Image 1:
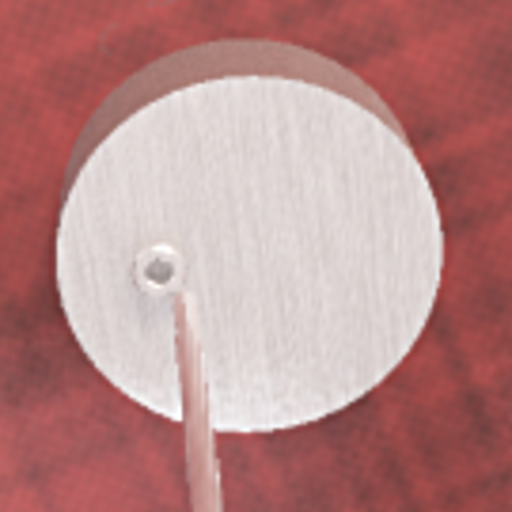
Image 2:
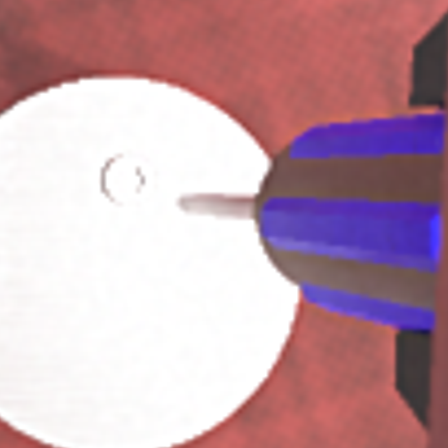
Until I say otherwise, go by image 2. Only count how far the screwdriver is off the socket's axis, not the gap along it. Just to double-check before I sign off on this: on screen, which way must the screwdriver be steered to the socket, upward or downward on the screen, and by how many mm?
Upward, 3 mm
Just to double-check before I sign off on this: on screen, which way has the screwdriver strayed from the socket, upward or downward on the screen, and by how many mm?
Downward, 3 mm
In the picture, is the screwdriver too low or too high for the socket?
It's too low in the picture.
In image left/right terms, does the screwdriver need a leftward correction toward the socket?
Yes
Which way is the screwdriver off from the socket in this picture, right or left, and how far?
Right, 4 mm
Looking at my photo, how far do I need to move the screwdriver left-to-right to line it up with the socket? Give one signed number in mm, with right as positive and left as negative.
-4 mm
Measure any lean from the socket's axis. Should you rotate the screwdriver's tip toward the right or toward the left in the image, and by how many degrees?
Toward the left, 2°
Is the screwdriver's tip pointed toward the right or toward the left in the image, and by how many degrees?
Toward the right, 2°
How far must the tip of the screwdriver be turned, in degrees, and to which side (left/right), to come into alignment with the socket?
2 degrees, left
